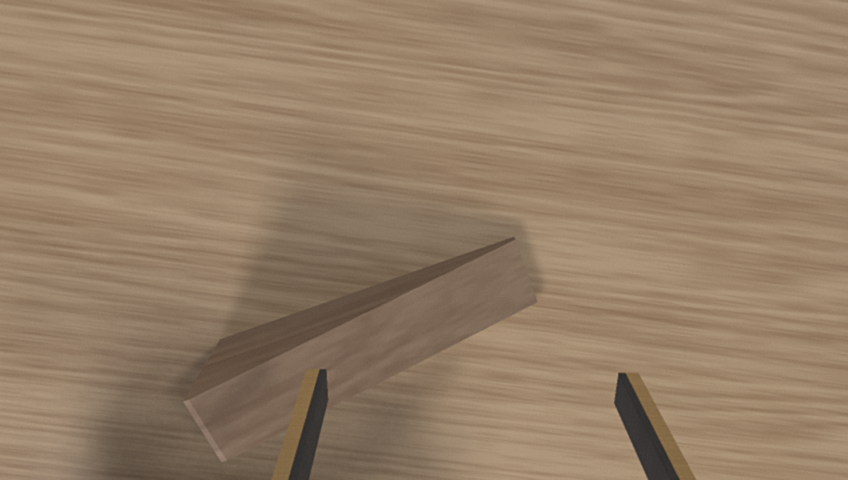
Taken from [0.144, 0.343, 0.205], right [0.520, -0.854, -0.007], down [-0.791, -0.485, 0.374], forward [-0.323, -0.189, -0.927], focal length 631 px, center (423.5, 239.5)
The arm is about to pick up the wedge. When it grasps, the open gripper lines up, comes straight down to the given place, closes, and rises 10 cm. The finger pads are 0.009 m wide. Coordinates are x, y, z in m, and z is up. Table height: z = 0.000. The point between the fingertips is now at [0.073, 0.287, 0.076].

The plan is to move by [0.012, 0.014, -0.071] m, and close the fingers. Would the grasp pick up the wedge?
No.

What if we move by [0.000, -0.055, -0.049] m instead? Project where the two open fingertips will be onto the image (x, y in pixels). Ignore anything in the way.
[495, 370] and [706, 373]

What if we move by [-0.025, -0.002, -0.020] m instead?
[301, 408] and [547, 411]

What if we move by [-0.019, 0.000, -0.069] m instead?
[331, 308] and [528, 310]

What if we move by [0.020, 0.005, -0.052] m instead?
[368, 233] and [596, 235]

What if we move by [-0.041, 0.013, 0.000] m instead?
[209, 473] and [478, 476]

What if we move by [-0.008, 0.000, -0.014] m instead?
[320, 373] and [582, 376]

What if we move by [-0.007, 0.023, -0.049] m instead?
[276, 275] and [500, 277]
